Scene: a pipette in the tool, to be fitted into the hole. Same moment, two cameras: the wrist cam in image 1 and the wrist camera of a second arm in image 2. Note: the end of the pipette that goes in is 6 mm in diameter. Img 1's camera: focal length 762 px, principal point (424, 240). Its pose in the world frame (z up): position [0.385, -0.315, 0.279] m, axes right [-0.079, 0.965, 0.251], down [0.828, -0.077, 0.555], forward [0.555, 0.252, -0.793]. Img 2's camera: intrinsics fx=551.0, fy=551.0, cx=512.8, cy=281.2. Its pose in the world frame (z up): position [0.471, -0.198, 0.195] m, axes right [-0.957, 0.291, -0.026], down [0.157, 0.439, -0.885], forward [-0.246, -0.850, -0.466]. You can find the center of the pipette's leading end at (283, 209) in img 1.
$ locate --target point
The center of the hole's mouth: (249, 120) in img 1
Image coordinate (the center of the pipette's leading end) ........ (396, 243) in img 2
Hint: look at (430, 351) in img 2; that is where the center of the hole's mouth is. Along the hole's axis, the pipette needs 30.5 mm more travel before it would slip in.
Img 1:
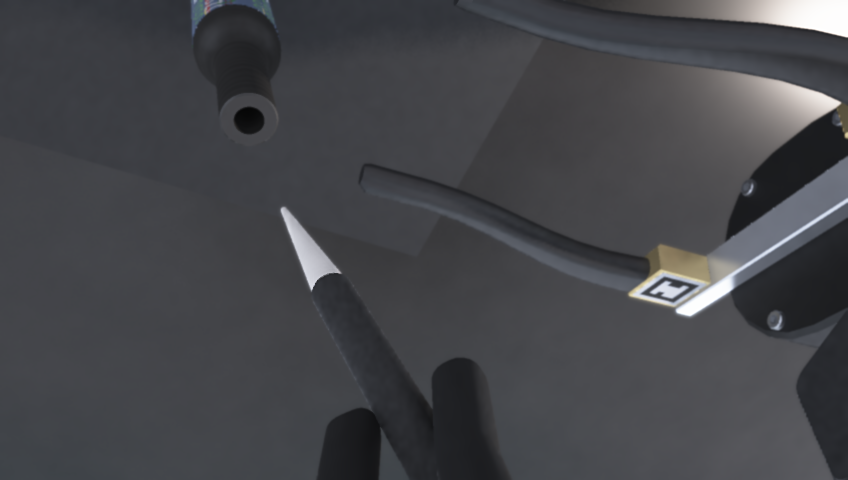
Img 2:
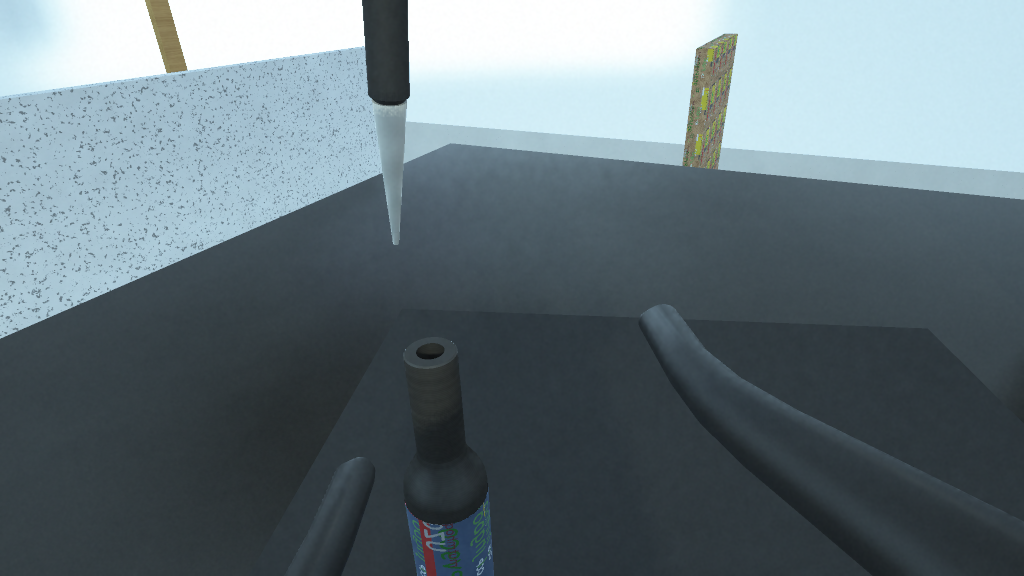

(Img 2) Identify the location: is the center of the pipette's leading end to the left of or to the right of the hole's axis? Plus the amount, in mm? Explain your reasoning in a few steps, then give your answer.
Leading end at (396, 243), hole at (430, 351)
Gap along the axis ≈ 30.5 mm
Pushed straight in, it lands at (412, 365)
Its miss has a component of 19.3 px to the left
Scale that way ≈ 4.34 px/mm
Offset = 19.3 / 4.34 = 4.4 mm
=> Left, 4.4 mm

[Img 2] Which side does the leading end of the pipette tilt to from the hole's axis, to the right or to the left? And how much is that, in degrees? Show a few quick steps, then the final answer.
Leading end at (396, 243)
30 mm back along its center line: (389, 95)
If it were straight, that would be at (375, 89)
The difference has a component of 13.7 px to the right
At about 5.8 px/mm, that's 13.7 / 5.8 = 2.4 mm
Its tail end leans asin(2.4 / 30) = 5° that way, so its leading end points to the left
=> Left, 5°

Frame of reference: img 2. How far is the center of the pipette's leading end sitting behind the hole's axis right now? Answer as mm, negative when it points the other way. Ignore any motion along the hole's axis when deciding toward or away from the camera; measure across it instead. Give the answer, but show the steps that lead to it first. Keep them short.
Img 2: leading end at (396, 243), hole at (430, 351)
Img 1: leading end at (283, 209), hole at (249, 120)
Let g be the gap along the axis, d the offset away from img 2's camera, and s the offset to the right in img 2
s ≈ -4.5 mm
In img 2 it looks 22.6 mm out along the axis: 0.83 g + 0.56 d + 0.01 s = 22.6
In img 1 it looks 3.8 mm across the axis (right is positive): -0.99 d + 0.17 s = 3.8
Solving: g = 30.4 mm, d = -4.6 mm
=> -4.6

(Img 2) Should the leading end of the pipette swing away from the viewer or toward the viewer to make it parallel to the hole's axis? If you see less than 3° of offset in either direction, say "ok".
Toward
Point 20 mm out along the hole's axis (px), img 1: (256, 163)
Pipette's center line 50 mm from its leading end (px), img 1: (374, 364)
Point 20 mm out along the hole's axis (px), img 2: (421, 276)
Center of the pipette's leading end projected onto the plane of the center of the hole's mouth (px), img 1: (269, 139)

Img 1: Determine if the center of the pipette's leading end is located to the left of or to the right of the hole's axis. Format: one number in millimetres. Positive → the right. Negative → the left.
3.7
